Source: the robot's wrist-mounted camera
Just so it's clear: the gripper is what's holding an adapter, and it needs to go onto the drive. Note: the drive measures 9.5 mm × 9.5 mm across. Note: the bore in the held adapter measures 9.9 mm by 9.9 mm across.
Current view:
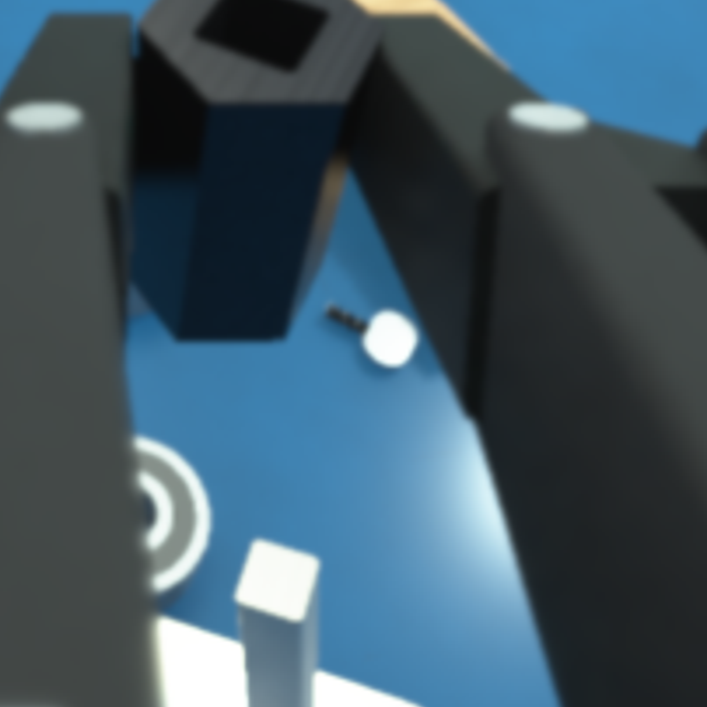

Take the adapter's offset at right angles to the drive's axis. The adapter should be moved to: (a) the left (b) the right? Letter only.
b
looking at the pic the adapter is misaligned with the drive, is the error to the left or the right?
to the left
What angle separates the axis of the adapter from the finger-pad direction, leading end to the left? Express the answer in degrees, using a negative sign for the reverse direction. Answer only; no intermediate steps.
4
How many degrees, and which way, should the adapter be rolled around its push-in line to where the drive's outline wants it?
5° counterclockwise.
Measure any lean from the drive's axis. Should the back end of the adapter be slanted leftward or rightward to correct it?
It should be slanted leftward.
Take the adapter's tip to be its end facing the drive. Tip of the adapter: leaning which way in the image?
Left
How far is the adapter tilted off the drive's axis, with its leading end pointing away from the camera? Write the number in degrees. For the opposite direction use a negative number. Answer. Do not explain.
6
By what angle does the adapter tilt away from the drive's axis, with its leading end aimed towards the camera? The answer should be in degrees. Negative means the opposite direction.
-6
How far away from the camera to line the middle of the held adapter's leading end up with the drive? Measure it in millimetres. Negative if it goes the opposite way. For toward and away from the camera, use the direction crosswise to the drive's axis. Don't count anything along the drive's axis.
2
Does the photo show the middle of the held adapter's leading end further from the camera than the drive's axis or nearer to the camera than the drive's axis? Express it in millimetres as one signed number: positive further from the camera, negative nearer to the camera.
-2
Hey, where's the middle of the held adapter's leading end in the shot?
(220, 267)
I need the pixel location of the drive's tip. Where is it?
(277, 579)
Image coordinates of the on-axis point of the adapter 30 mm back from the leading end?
(255, 64)
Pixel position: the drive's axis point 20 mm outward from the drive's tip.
(274, 496)
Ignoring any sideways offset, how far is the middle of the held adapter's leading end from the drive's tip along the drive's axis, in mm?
66 mm
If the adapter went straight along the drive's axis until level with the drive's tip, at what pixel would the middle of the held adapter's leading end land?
(243, 596)
